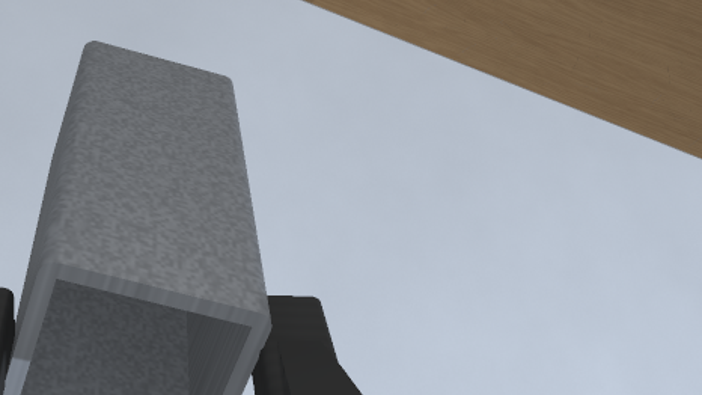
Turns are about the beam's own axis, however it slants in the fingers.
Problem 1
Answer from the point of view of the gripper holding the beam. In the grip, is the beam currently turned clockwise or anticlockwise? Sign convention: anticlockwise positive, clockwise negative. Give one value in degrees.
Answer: -15
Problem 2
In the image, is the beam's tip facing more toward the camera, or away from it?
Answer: Away
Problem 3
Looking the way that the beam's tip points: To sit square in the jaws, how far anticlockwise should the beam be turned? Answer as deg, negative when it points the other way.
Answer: 15
